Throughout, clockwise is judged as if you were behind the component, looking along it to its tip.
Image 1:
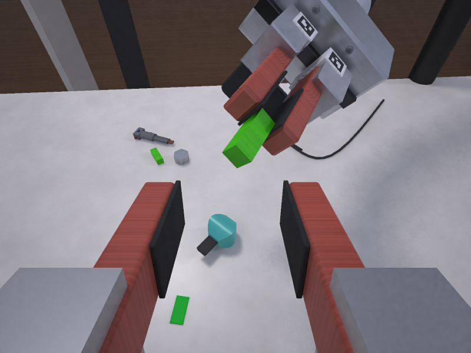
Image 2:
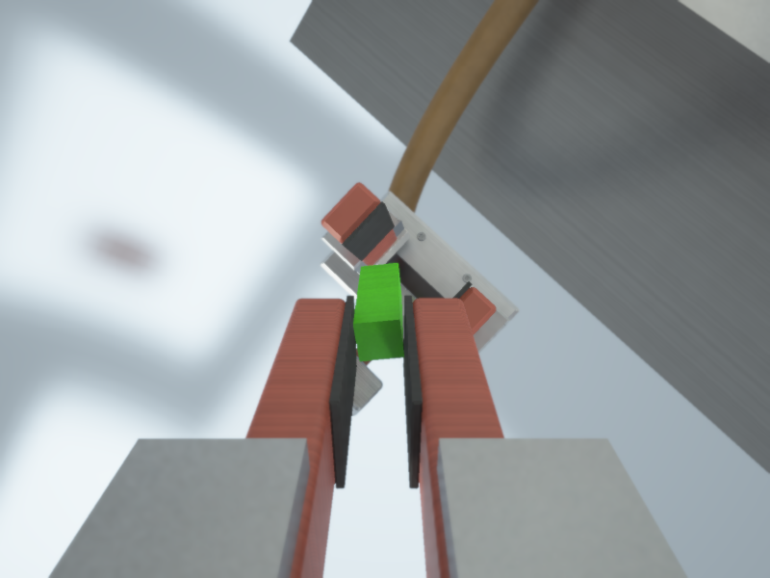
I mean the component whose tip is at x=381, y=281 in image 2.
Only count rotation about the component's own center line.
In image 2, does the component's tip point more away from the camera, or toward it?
Away

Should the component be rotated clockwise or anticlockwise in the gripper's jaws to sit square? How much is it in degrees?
Clockwise, 6°
